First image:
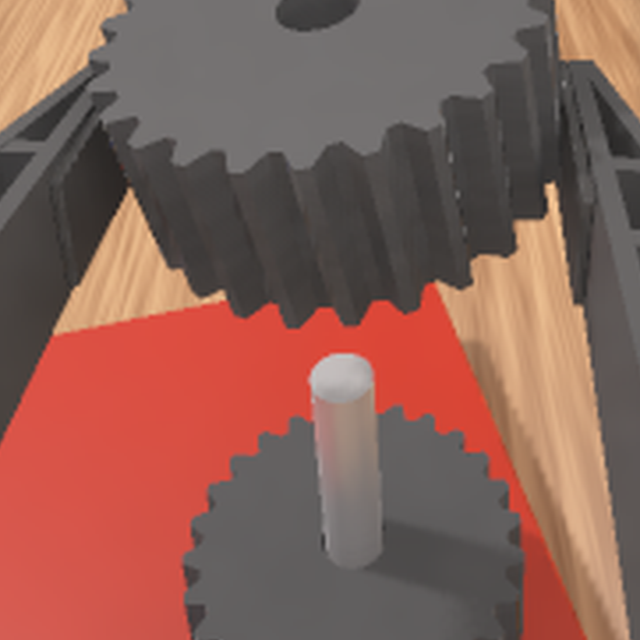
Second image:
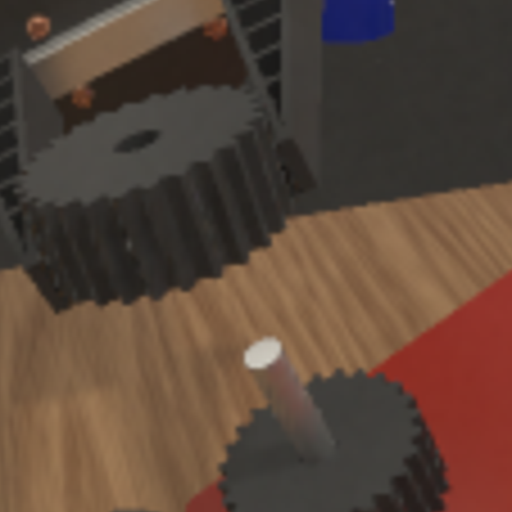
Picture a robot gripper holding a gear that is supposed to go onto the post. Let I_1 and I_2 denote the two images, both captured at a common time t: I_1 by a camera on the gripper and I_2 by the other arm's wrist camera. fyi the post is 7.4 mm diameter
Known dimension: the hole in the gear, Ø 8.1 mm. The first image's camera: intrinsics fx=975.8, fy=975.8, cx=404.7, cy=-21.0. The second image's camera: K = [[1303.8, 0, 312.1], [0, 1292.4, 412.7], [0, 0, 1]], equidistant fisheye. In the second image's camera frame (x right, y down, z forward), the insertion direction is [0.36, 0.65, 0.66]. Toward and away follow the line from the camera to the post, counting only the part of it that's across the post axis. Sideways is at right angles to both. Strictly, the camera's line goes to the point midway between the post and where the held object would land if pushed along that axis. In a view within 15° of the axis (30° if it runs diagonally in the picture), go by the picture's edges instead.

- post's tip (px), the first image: [341, 377]
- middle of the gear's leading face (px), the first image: [356, 150]
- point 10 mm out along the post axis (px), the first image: [336, 310]
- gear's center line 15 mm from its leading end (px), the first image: [325, 34]
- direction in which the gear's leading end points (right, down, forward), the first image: [0.17, 0.83, 0.54]
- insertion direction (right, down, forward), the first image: [0.03, 0.91, 0.41]
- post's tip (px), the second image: [262, 353]
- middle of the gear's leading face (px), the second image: [173, 237]
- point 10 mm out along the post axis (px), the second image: [240, 315]
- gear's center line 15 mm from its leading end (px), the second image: [144, 159]
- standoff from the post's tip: 31.2 mm
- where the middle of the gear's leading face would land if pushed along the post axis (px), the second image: [246, 361]
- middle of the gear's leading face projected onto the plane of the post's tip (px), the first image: [370, 375]
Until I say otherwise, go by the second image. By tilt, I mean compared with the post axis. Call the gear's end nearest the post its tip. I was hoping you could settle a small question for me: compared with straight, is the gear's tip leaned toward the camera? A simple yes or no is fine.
Yes
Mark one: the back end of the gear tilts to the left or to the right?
right
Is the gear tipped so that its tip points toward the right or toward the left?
Its tip points toward the left.
